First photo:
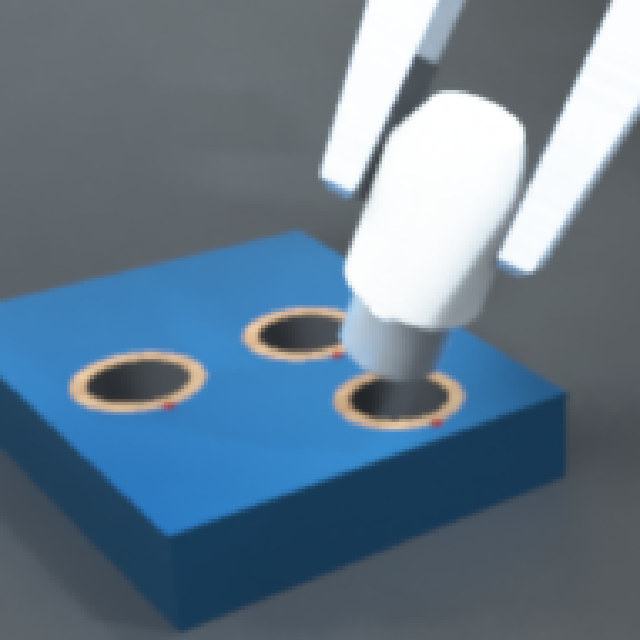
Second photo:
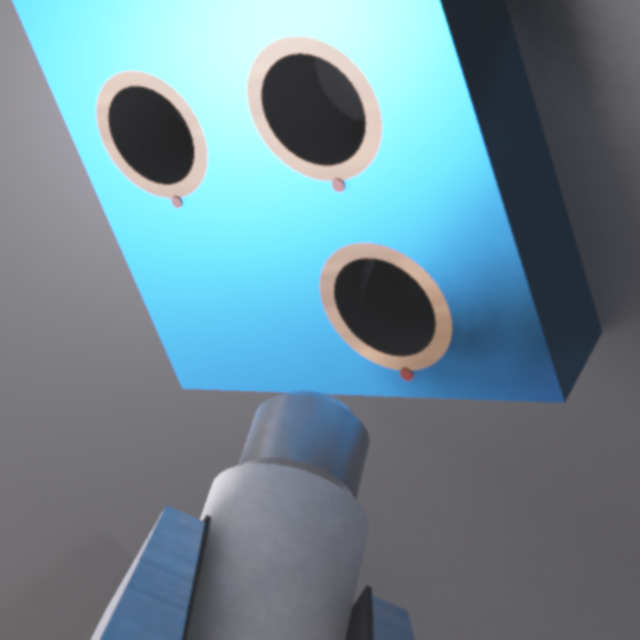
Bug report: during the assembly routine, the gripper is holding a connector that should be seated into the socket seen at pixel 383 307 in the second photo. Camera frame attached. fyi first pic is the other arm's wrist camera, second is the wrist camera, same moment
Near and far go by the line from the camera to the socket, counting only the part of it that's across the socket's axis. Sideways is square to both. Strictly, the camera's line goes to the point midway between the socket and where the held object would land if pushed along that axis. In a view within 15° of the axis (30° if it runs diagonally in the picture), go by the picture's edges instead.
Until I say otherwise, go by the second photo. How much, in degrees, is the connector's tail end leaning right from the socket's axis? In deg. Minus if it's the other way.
21

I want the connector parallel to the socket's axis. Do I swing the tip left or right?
right

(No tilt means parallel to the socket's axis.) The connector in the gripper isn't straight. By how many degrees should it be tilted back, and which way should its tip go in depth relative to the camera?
3°, tip away from the camera

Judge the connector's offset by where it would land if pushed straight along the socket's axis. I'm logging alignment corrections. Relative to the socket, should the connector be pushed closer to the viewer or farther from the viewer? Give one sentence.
It should be pushed closer to the viewer.

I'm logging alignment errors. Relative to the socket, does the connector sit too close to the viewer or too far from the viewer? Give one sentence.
It sits too far from the viewer.
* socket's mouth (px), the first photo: (399,397)
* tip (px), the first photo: (388,358)
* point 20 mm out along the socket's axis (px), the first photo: (394,285)
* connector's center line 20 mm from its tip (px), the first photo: (427,252)
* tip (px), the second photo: (316,415)
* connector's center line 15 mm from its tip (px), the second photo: (287,517)
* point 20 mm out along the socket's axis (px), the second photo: (308,395)
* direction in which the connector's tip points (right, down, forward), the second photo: [0.20, -0.65, 0.74]
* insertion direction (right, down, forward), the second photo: [0.48, -0.41, 0.78]
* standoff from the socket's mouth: 12.8 mm
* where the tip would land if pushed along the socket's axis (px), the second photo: (361,360)
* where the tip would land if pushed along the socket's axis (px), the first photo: (391,431)
